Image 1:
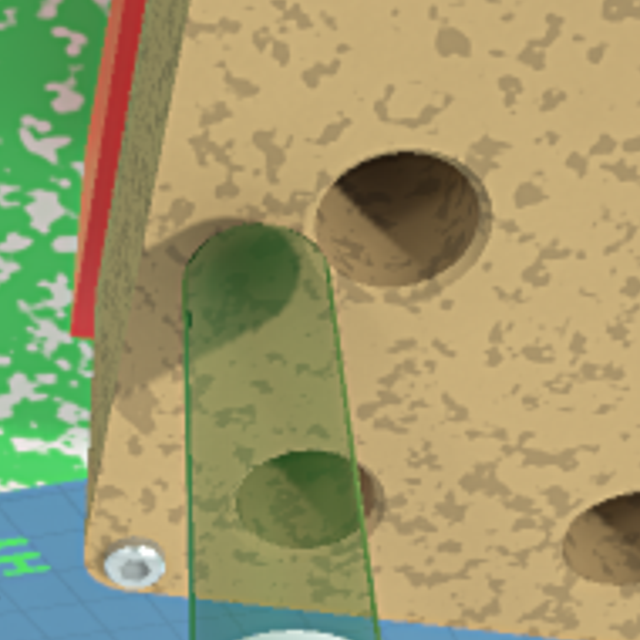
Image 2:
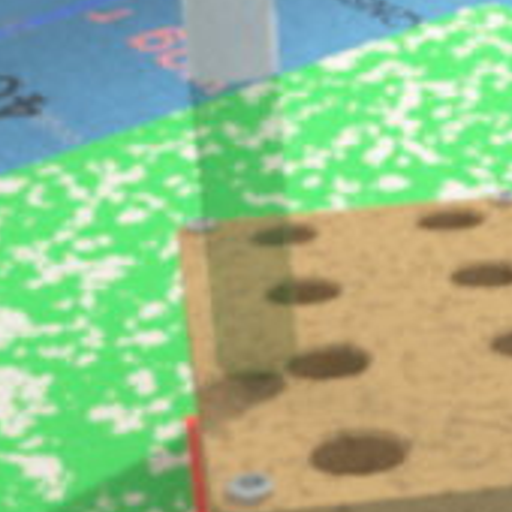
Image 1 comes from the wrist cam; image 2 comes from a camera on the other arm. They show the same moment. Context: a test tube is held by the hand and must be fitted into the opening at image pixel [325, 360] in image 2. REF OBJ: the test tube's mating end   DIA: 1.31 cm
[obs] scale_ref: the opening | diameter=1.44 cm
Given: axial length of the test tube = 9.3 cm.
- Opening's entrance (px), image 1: (397, 228)
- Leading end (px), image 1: (255, 278)
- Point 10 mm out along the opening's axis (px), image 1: (411, 298)
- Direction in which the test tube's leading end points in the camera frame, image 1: [0.02, -0.68, 0.73]
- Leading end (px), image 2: (258, 367)
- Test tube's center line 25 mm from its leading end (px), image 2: (245, 214)
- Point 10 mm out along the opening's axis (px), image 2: (322, 303)
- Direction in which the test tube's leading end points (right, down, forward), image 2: [0.05, 0.85, 0.52]
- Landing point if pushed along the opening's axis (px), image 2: (259, 380)
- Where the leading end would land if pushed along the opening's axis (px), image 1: (254, 262)

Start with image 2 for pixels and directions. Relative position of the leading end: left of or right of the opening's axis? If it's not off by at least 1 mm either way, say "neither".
Left

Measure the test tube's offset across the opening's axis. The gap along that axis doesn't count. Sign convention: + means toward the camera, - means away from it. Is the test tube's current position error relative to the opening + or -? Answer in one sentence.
The error is +.

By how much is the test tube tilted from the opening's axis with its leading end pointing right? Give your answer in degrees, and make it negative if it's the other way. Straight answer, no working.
0

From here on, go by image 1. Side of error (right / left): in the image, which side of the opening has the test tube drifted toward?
Left

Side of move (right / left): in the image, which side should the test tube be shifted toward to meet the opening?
Right
